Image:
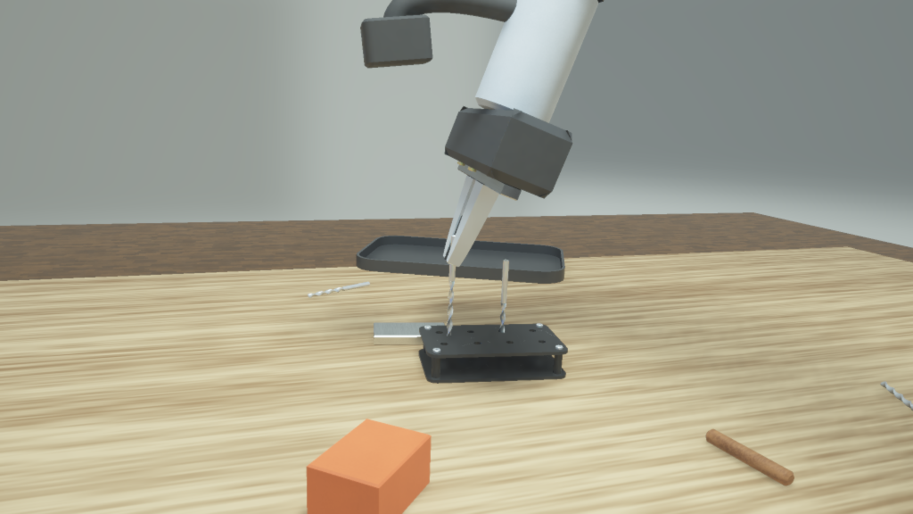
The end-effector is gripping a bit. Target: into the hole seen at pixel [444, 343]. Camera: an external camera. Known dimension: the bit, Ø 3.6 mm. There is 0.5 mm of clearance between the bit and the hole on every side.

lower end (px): (448, 335)
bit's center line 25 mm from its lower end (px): (451, 295)
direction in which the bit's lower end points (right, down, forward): [-0.05, 0.97, 0.23]
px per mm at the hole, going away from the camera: 0.6
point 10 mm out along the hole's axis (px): (444, 327)
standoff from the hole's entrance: 2.2 mm
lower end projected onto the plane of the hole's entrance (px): (448, 338)
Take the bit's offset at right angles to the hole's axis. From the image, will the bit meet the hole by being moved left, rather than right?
Yes
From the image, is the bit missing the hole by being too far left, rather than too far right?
No
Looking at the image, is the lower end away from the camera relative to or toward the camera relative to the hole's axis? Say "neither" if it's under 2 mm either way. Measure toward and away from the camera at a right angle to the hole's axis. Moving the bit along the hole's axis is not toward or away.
away
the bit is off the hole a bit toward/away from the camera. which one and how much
away, 9.2 mm
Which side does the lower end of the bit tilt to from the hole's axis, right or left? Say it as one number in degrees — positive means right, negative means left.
-1
